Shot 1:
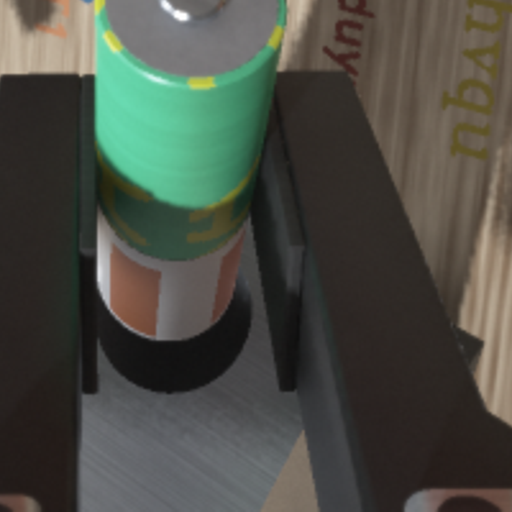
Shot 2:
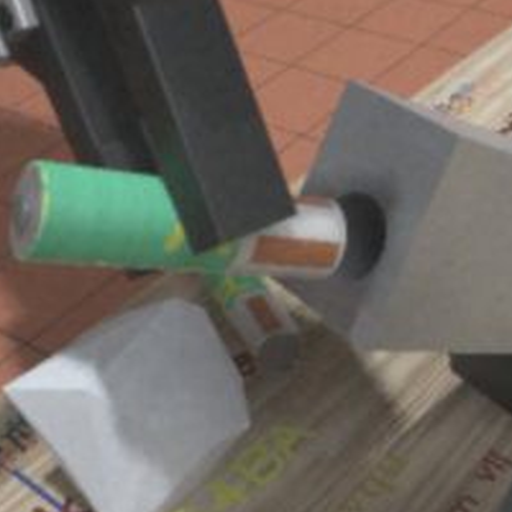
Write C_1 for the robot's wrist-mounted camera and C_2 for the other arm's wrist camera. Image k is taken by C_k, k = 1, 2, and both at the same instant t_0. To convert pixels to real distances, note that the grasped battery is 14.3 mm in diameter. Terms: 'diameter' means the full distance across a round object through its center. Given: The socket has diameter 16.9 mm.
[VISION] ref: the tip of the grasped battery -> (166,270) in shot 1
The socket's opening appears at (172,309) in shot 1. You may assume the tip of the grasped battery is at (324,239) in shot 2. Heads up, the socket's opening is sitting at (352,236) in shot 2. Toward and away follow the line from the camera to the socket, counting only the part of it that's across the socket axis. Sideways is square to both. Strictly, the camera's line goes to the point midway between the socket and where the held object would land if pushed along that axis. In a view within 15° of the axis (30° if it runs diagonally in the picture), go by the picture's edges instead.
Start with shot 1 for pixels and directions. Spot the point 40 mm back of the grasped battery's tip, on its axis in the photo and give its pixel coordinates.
(184,69)

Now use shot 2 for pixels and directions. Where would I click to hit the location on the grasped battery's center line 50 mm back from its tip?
(25,210)

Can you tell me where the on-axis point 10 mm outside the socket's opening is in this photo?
(312,229)

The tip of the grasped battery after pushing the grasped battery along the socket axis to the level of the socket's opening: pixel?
(350,243)

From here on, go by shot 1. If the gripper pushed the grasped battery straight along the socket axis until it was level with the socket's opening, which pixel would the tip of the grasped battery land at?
(176,296)

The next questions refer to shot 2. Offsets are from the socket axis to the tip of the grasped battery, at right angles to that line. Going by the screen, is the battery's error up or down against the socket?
The error is down on the screen.

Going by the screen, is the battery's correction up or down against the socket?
The correction is up on the screen.

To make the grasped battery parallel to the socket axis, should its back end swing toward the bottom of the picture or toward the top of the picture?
Up

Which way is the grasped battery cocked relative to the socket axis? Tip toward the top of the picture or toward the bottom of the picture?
Up

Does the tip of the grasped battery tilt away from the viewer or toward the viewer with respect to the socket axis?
Toward

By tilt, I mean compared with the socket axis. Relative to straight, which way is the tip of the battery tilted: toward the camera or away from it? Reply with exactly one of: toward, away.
toward
